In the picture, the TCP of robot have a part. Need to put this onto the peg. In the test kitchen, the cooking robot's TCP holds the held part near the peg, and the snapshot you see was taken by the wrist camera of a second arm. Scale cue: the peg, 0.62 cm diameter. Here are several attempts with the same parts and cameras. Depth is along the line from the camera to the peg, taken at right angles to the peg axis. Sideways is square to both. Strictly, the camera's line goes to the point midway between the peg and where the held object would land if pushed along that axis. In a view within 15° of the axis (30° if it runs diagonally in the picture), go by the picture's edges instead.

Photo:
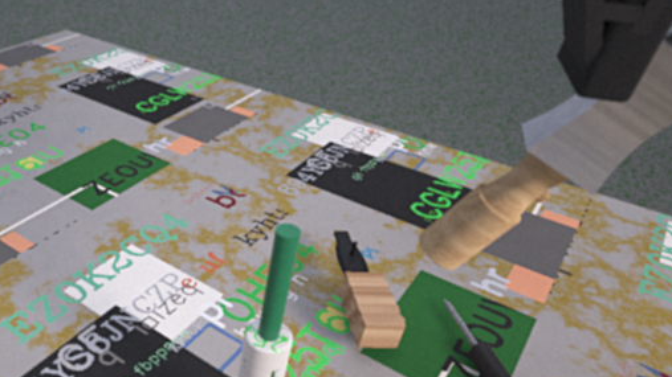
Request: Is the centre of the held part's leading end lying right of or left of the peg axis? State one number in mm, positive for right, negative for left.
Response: +33
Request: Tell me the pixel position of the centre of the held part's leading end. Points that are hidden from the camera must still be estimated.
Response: [437, 251]

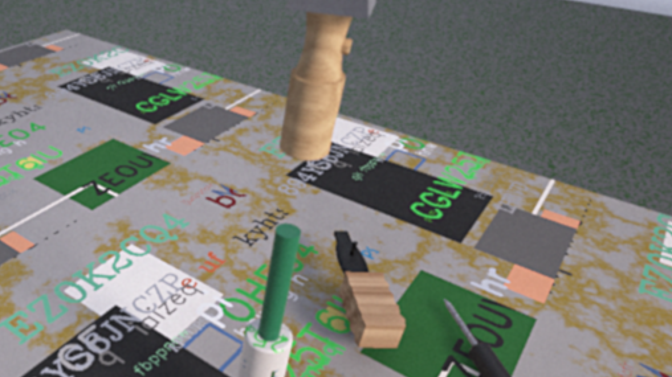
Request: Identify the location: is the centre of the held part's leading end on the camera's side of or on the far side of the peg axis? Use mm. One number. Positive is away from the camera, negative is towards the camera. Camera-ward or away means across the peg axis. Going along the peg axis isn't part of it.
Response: 0
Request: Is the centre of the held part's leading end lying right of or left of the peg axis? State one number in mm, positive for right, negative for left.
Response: 0
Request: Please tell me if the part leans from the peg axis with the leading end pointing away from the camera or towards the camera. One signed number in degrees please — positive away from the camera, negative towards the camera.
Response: 0.0
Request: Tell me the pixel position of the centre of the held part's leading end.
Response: [303, 149]

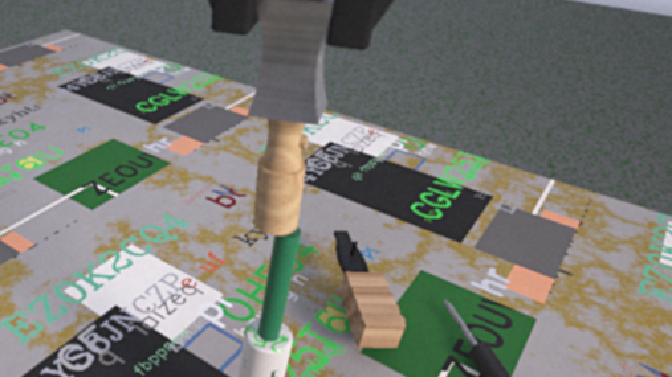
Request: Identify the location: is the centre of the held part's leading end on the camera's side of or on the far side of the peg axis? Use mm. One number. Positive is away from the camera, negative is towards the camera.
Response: +1
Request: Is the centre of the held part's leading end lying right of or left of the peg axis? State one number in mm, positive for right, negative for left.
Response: -3
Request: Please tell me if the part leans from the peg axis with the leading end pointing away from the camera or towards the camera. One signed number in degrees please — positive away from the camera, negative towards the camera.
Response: 0.0
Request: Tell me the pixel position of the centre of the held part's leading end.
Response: [275, 223]

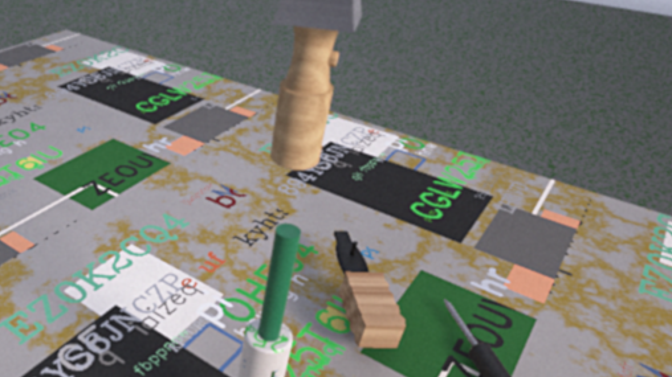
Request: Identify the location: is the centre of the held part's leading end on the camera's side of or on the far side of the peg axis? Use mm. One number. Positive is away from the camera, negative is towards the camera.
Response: 0
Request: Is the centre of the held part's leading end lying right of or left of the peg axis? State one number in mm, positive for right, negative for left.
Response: -2
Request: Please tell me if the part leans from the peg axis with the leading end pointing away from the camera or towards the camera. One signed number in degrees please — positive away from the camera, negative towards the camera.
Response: -0.1
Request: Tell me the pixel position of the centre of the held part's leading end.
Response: [294, 158]

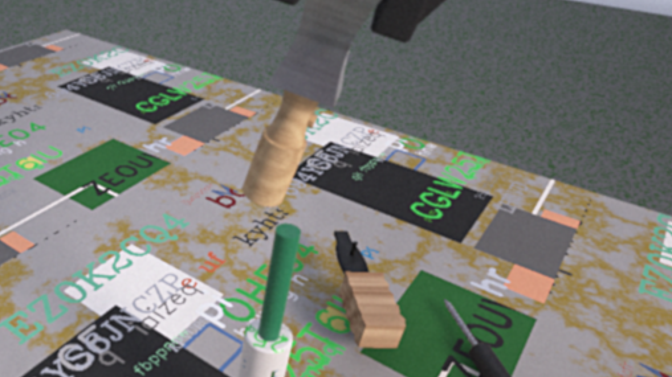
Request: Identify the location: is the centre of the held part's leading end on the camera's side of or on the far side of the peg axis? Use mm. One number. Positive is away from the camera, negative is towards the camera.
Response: +8
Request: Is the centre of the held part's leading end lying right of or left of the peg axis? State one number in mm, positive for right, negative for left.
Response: -8
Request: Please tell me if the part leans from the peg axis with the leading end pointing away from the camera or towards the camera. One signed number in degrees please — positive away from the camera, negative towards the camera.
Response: +0.9
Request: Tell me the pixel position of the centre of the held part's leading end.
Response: [261, 194]

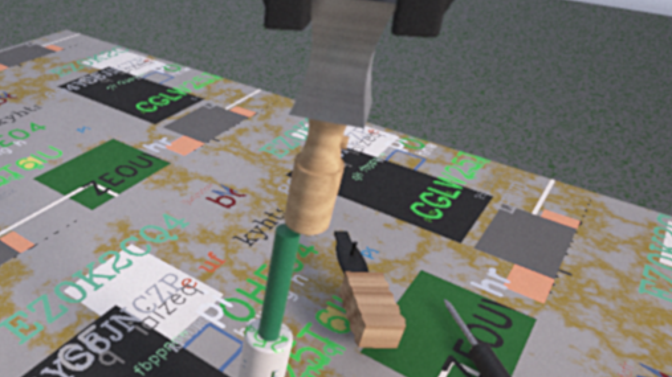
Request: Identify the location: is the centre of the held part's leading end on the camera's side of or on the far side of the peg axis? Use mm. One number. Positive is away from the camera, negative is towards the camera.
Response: +1
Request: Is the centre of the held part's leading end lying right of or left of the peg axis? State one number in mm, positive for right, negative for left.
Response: +4
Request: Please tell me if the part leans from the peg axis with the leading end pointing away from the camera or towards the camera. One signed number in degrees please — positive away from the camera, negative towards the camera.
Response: +4.1
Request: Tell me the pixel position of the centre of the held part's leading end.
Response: [306, 221]

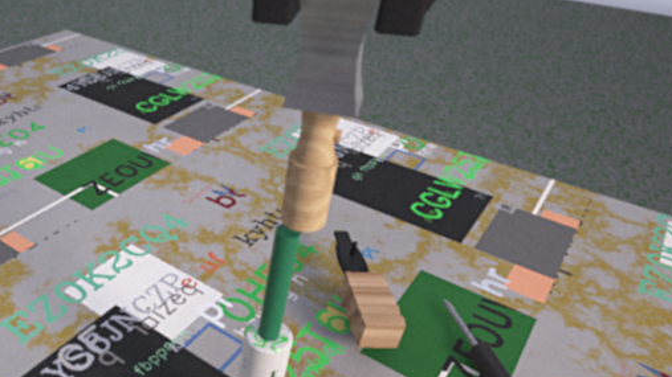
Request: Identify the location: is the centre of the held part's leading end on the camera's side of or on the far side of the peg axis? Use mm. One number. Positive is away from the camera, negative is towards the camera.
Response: +1
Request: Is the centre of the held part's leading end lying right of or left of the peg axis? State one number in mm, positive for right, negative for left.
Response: +3
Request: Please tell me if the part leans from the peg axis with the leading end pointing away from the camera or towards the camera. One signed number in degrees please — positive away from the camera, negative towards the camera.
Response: -0.2
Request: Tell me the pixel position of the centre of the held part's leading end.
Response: [302, 219]

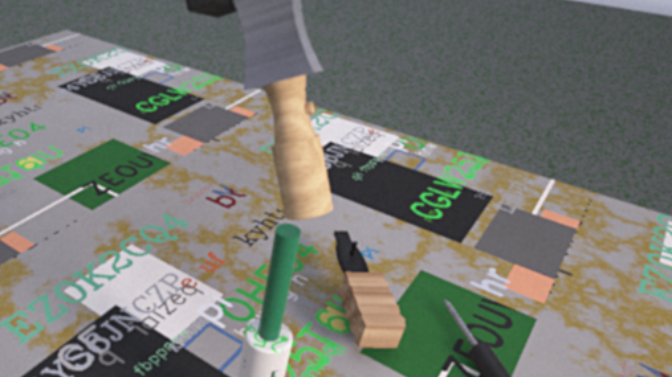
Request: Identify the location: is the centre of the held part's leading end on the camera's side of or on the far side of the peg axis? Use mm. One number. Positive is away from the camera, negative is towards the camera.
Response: -5
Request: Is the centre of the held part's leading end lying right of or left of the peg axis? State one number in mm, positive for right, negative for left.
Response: +4
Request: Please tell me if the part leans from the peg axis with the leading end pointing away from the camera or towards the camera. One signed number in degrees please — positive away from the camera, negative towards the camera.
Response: -20.6
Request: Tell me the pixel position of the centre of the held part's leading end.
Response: [308, 213]
